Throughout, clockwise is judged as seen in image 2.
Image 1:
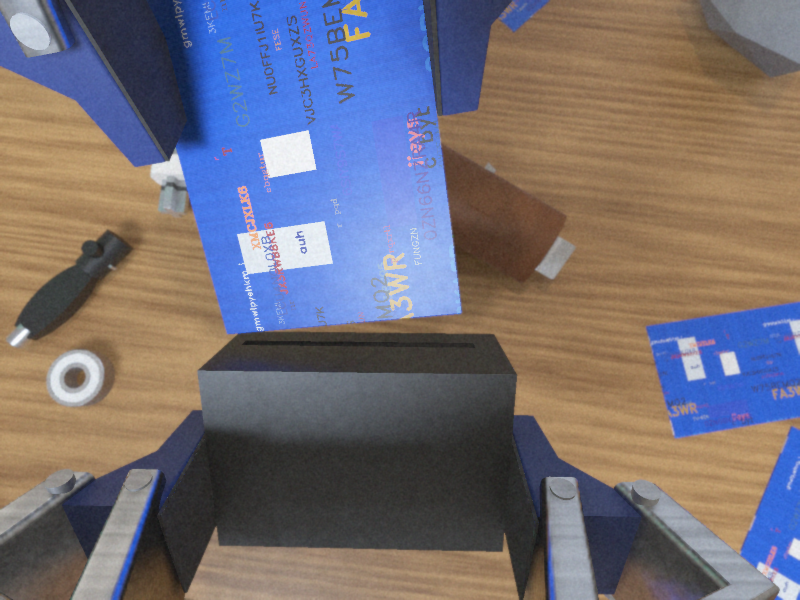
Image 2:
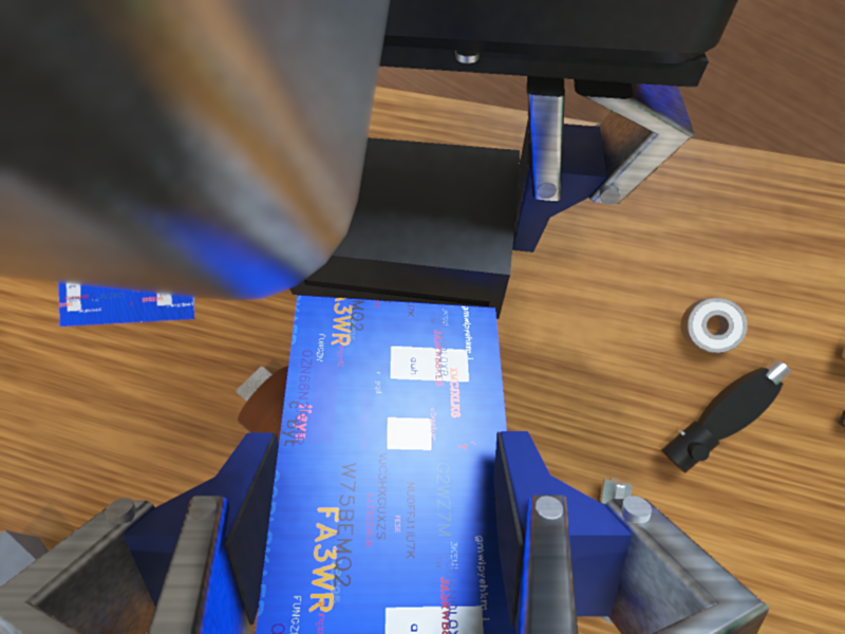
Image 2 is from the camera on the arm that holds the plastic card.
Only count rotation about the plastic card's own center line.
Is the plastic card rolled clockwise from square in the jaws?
yes
